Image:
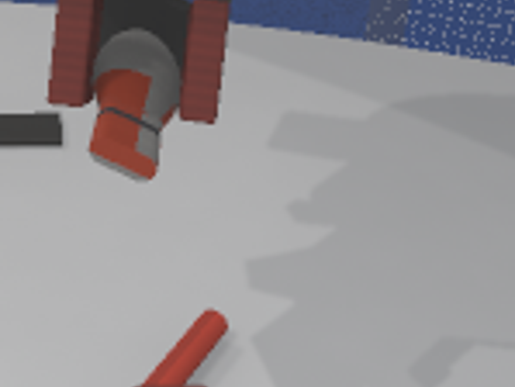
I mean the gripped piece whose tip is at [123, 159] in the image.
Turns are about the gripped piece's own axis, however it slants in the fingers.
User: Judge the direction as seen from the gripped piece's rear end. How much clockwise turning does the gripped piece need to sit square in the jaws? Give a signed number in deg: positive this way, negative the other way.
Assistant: +20
